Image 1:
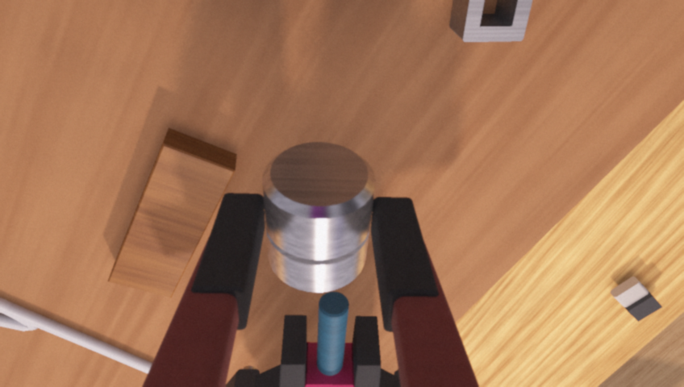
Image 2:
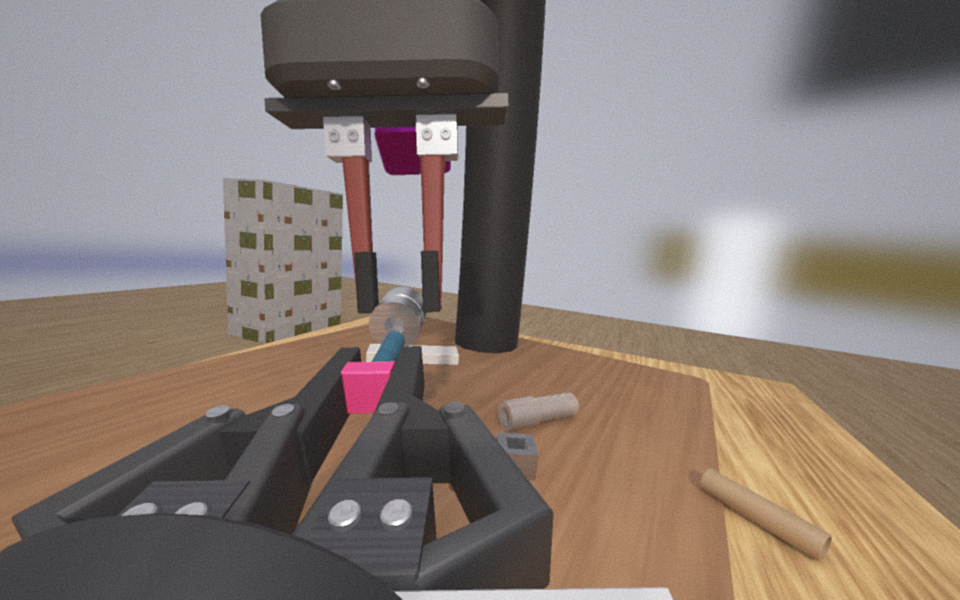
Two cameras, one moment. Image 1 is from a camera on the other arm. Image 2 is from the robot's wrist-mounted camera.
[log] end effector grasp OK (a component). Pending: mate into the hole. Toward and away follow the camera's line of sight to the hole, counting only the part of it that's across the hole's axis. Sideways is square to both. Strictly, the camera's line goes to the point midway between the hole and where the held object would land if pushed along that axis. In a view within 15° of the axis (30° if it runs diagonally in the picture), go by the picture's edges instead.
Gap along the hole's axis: 17.9 mm
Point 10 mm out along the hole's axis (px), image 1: (316, 278)
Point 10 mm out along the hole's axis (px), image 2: (389, 335)
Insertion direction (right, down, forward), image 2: [0.00, -0.32, 0.95]
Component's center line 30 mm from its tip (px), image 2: (374, 380)
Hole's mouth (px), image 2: (394, 326)
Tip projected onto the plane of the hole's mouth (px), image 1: (337, 257)
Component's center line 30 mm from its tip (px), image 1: (329, 361)

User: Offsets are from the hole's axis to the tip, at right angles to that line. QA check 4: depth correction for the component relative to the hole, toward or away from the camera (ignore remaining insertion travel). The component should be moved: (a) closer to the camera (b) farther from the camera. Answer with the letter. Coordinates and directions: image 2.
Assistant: b

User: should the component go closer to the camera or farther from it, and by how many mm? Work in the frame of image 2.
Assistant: farther from the camera, 3.6 mm
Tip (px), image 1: (333, 302)

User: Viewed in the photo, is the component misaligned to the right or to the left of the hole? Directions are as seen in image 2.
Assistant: Right

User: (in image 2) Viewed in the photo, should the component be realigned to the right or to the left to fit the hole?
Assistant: Left
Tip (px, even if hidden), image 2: (395, 339)
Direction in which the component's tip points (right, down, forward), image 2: [0.00, -0.32, 0.95]
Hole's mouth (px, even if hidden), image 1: (317, 251)
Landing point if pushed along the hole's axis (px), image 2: (404, 322)
